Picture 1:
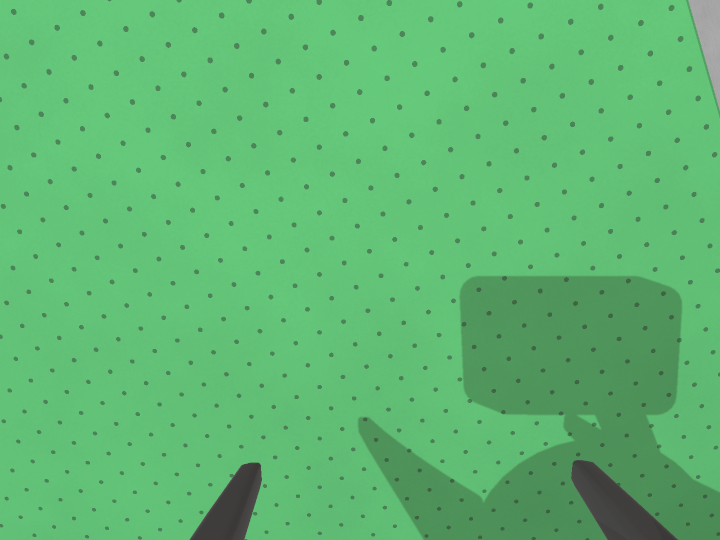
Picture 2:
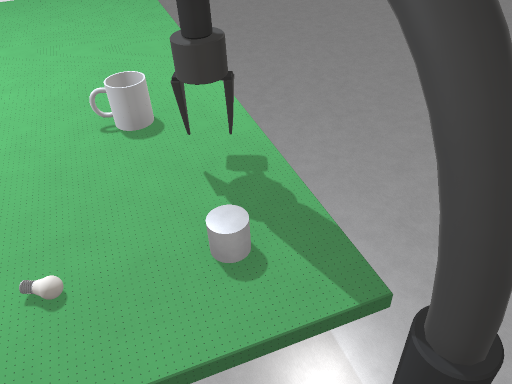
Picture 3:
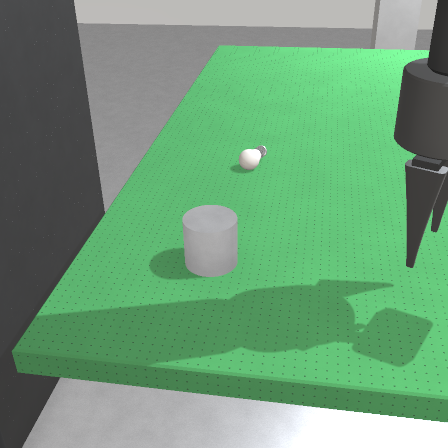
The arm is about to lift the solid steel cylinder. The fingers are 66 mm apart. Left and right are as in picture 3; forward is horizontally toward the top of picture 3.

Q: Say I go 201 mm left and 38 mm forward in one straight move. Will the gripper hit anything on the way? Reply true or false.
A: false
